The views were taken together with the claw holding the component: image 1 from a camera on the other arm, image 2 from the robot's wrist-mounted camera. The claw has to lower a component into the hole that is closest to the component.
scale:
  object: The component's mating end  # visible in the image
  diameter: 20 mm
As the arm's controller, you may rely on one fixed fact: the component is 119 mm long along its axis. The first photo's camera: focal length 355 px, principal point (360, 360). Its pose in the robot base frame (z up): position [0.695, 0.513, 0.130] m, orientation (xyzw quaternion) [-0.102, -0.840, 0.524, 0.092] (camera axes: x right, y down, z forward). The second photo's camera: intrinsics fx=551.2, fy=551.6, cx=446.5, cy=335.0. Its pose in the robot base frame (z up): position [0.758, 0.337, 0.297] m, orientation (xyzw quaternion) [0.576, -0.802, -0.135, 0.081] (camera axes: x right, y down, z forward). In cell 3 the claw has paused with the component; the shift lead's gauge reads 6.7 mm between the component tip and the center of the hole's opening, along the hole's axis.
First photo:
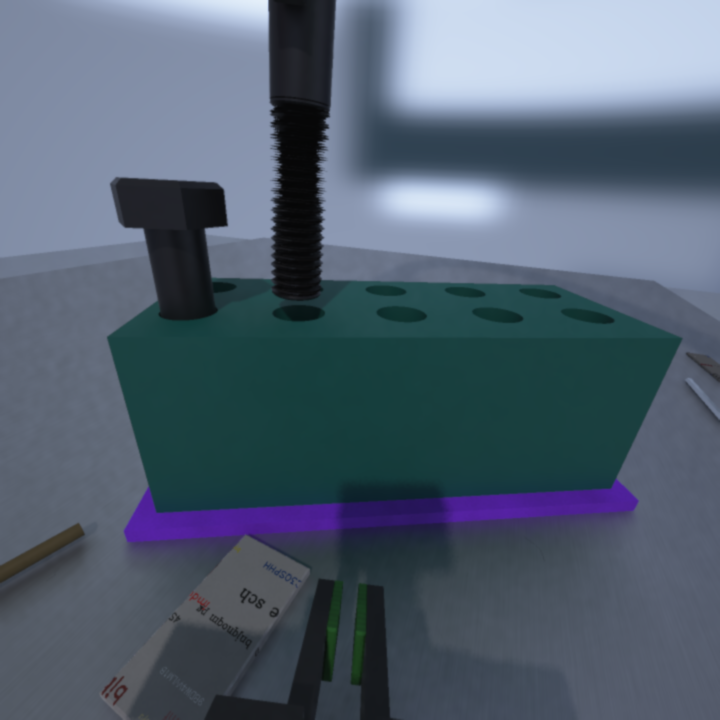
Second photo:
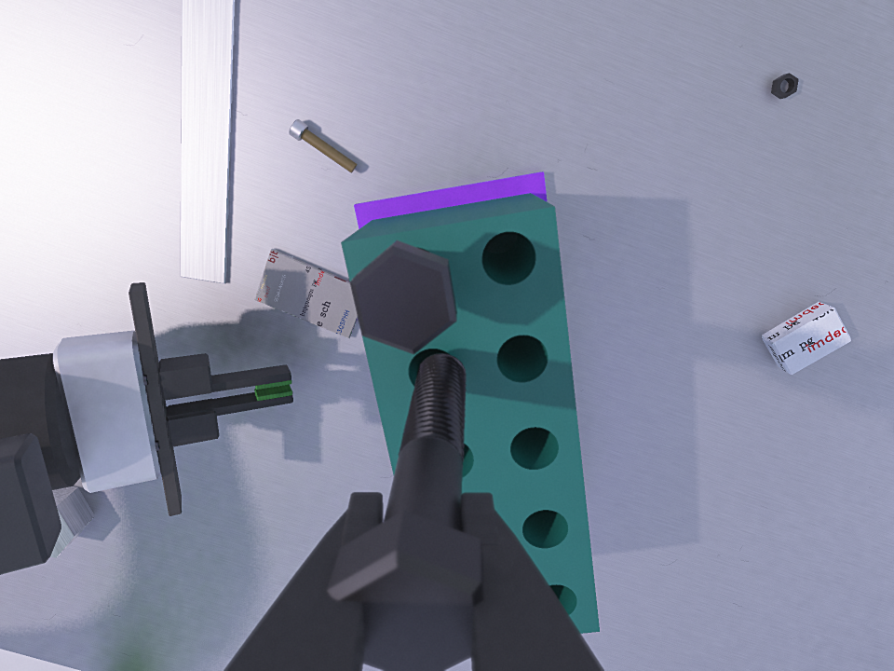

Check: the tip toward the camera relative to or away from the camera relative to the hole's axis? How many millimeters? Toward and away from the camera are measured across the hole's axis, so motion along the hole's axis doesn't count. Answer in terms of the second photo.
toward, 2.0 mm

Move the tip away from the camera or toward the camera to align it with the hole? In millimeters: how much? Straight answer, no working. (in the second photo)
away, 2.0 mm

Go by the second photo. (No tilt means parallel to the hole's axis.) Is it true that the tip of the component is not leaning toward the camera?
No

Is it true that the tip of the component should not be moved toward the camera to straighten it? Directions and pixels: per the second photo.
Yes

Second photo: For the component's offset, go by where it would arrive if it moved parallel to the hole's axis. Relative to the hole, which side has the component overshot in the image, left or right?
Right

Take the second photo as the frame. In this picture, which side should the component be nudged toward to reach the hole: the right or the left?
It should be nudged toward the left.

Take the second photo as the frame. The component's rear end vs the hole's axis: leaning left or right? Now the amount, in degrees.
left, 1°
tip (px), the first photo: (296, 293)
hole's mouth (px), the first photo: (299, 312)
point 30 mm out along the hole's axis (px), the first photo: (296, 233)
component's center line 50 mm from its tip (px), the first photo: (299, 150)
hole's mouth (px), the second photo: (433, 372)
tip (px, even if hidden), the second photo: (441, 374)
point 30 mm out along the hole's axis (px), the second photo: (429, 403)
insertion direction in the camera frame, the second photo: [0.03, -0.31, 0.95]
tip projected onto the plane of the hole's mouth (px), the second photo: (442, 368)
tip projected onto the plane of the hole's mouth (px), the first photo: (297, 309)
